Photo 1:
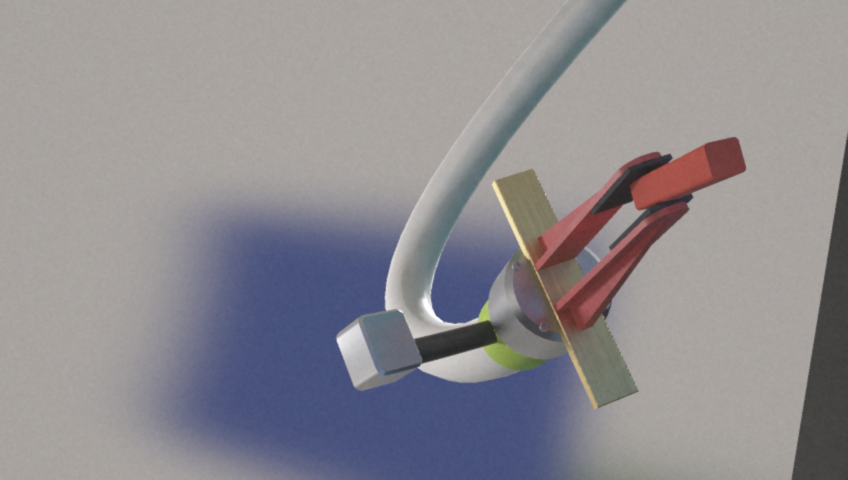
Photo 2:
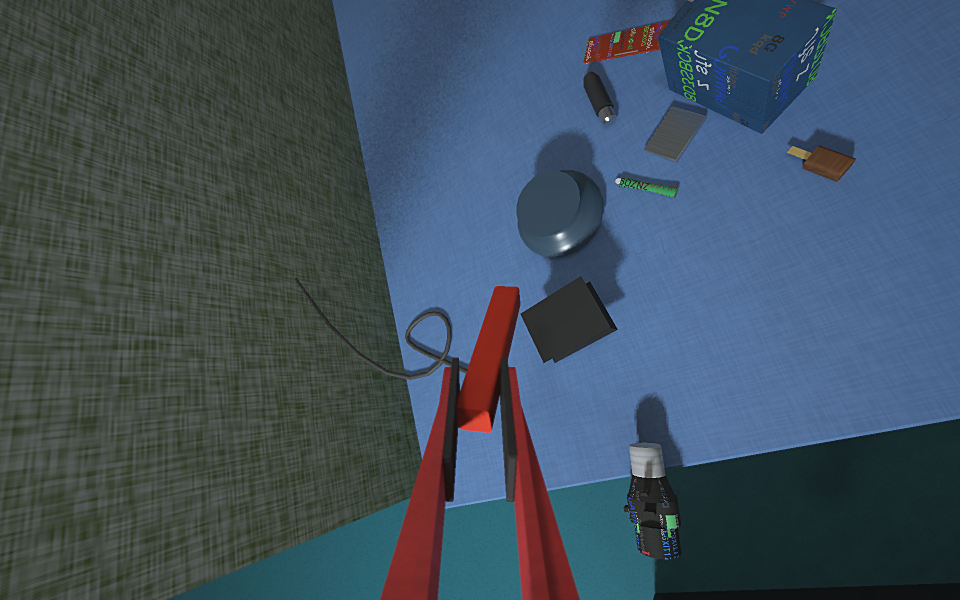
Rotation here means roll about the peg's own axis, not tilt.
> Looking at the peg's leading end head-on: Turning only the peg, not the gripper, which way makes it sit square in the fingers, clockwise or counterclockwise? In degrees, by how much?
counterclockwise, 7.7°

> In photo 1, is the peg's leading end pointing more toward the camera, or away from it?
toward
